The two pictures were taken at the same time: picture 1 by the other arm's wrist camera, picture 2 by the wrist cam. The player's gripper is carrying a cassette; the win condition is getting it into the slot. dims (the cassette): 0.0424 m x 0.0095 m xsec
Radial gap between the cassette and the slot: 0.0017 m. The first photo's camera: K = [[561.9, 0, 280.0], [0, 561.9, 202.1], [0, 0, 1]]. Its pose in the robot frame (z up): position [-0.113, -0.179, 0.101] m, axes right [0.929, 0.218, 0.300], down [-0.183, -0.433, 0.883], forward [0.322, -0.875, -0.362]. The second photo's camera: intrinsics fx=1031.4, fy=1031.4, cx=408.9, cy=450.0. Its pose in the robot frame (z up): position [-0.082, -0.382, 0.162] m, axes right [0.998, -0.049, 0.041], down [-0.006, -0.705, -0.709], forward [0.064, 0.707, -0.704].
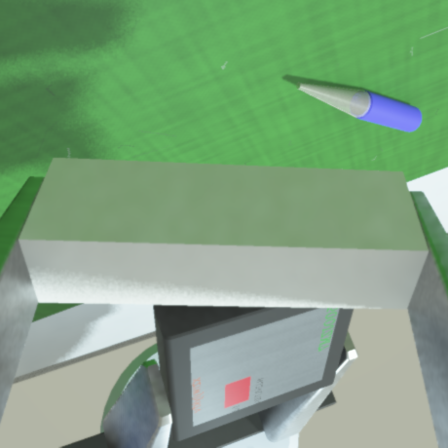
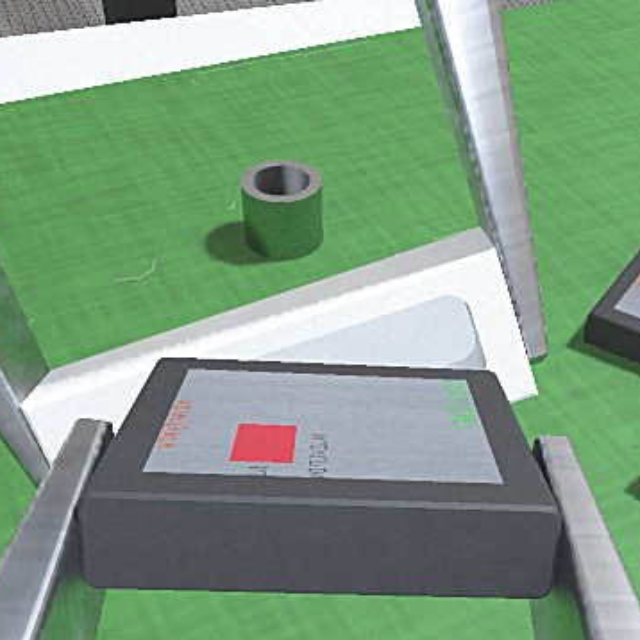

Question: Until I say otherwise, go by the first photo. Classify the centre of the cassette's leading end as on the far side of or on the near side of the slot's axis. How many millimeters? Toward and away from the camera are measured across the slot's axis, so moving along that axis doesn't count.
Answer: 0.0 mm
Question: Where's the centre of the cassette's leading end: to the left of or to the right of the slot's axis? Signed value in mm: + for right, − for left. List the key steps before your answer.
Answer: Leading end at (262, 290), slot at (251, 266)
Gap along the axis ≈ 6.8 mm
Pushed straight in, it lands at (264, 267)
Its miss has a component of 12.3 px right
Scale that way ≈ 5.2 px/mm
Offset = 12.3 / 5.2 = 2.4 mm
Answer: 2.4
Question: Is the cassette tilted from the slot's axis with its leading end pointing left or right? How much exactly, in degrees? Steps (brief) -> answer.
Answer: Leading end at (262, 290)
30 mm back along its center line: (254, 371)
If it were straight, that would be at (254, 371)
The difference has a component of 0.0 px left
At about 4.24 px/mm, that's 0.0 / 4.24 = 0.0 mm
Its rear end leans asin(0.0 / 30) = 0° that way
Answer: 0°
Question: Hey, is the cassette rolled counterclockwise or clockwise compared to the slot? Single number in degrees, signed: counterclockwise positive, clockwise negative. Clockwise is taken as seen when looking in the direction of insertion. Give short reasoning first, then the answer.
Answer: Across its leading end, its midline runs from (159, 319) to (351, 264)
Matched to the slot, that would run from (156, 287) to (363, 292)
So it's rolled about 21° clockwise
Answer: -21
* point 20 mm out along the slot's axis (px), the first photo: (247, 328)
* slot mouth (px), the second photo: (312, 389)
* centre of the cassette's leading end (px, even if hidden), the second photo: (328, 398)
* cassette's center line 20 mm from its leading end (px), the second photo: (326, 459)
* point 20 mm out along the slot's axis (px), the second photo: (307, 444)
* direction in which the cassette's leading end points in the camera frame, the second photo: [-0.06, -0.37, 0.93]
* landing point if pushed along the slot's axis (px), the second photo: (328, 382)
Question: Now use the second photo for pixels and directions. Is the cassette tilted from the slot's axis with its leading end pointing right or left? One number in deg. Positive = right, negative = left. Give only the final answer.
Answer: 0
